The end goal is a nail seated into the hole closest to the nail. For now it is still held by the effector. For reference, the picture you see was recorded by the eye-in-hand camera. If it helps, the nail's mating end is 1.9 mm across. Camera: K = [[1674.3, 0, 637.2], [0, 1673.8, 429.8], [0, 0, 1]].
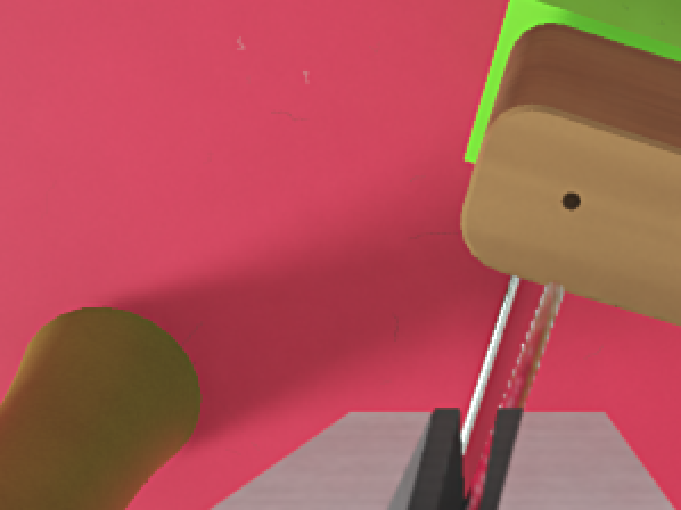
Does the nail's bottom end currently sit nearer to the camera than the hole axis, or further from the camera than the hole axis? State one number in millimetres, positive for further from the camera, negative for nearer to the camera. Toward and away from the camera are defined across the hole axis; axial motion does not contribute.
-4
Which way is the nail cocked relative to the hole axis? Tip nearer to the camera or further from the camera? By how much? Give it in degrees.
Further, 1.4°
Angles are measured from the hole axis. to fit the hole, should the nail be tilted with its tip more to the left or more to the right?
left
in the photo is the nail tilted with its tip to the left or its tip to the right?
right
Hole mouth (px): [571, 201]
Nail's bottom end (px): [557, 282]
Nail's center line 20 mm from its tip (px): [530, 356]
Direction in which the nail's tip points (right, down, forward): [0.07, -0.40, 0.92]
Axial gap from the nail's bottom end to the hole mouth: 38 mm
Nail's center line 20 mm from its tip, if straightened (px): [547, 364]
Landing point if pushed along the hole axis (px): [571, 168]
